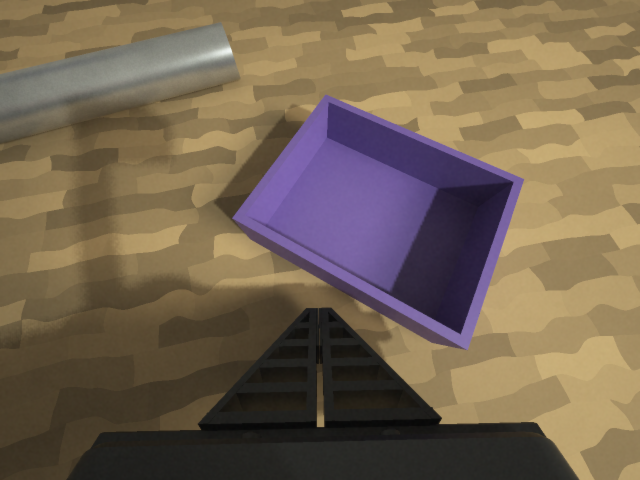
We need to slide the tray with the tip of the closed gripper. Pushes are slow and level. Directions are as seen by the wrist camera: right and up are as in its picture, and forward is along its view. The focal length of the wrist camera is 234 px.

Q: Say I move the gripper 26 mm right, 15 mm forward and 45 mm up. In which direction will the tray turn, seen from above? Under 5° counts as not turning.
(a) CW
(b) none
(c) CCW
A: b

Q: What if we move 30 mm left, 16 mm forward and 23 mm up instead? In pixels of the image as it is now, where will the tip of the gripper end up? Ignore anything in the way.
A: (261, 262)
